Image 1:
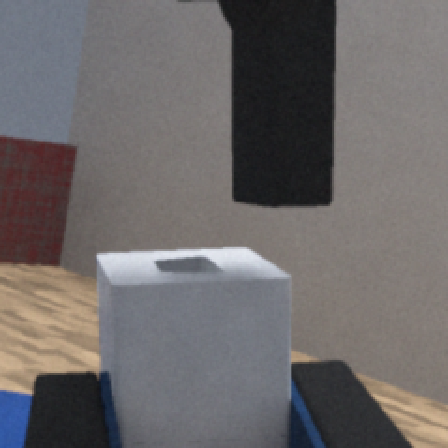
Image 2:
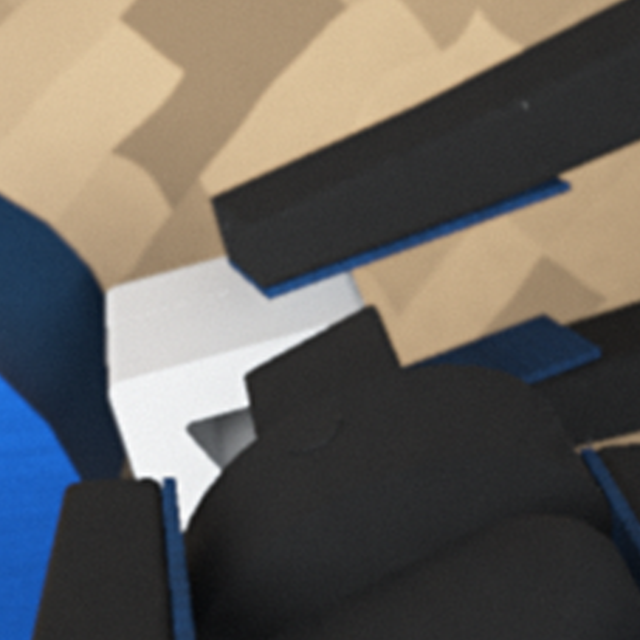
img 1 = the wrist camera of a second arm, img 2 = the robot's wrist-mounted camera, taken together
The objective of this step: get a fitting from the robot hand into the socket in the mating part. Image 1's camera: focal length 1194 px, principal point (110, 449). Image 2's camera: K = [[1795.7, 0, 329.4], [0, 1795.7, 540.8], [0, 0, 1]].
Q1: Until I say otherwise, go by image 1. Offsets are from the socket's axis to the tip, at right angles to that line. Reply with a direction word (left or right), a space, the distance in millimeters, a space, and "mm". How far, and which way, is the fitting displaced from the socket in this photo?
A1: right 8.3 mm
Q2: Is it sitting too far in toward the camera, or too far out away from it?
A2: Too far in toward the camera
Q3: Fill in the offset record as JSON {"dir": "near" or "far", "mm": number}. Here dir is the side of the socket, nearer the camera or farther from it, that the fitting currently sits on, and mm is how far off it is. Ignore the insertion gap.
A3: {"dir": "near", "mm": 5.0}
